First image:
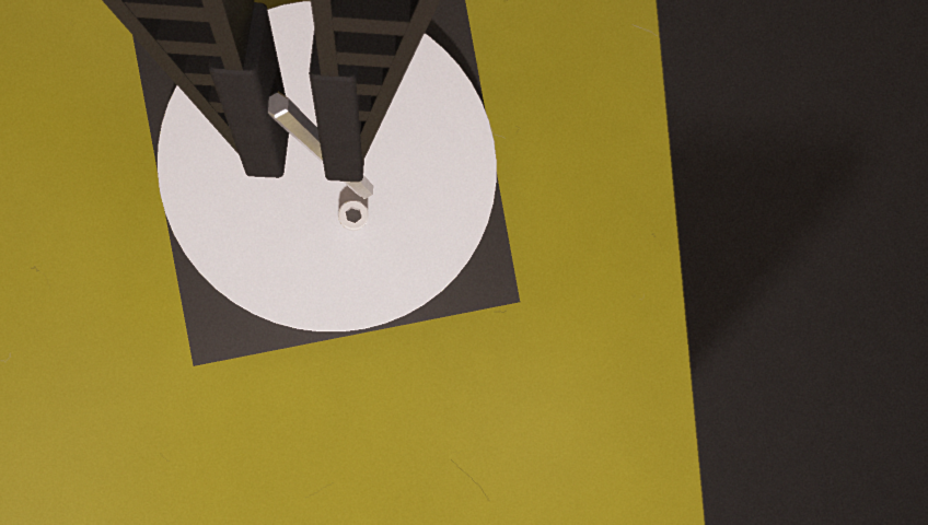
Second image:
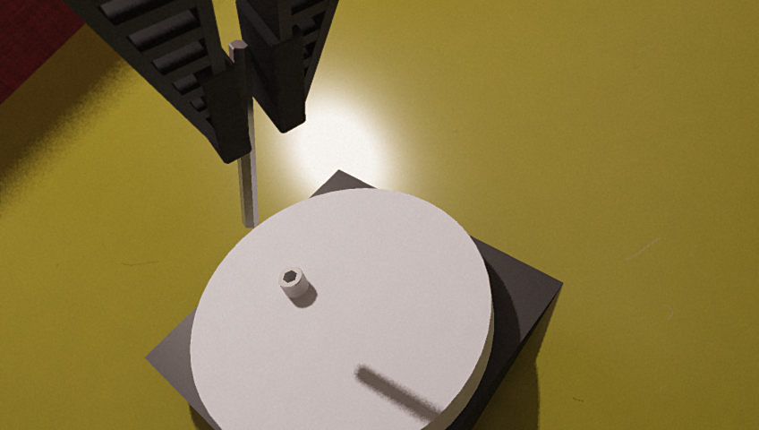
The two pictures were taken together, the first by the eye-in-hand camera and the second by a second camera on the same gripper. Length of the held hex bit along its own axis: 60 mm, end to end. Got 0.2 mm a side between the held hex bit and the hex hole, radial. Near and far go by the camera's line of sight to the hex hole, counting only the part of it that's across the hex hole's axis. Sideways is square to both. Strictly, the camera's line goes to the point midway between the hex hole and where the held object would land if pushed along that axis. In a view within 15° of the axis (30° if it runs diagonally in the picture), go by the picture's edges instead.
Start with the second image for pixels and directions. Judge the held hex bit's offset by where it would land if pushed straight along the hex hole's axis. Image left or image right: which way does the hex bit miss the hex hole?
Image left
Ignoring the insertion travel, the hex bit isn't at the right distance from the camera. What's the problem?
It's too close to the camera.
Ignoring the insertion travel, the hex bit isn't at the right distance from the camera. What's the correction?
Move it farther from the camera.
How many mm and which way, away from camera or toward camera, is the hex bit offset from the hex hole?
3.3 mm toward the camera.
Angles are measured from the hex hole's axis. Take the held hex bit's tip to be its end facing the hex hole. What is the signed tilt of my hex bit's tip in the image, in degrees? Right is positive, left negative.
-19°
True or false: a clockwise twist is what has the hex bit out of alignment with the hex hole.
True
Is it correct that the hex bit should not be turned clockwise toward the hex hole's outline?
Yes
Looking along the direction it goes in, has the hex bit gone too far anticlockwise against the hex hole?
No
